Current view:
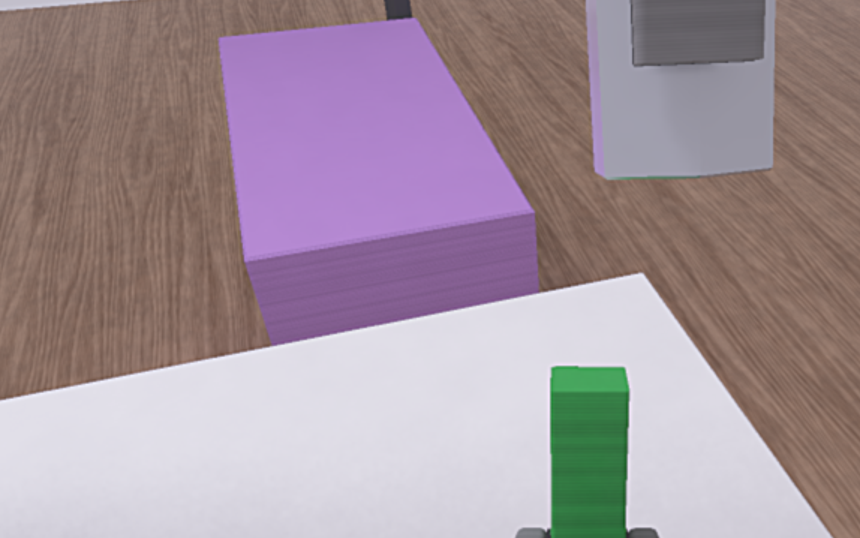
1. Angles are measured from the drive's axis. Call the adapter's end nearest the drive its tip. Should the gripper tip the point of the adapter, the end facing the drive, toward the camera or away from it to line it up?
Away from it

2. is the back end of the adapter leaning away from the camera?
yes

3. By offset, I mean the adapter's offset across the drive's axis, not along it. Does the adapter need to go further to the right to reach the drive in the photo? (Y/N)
N

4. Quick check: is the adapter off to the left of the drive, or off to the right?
It's off to the right.

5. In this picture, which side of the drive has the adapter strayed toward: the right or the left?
It has strayed toward the right.

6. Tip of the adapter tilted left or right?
Right

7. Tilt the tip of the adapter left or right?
Left

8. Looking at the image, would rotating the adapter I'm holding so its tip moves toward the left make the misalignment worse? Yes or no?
No
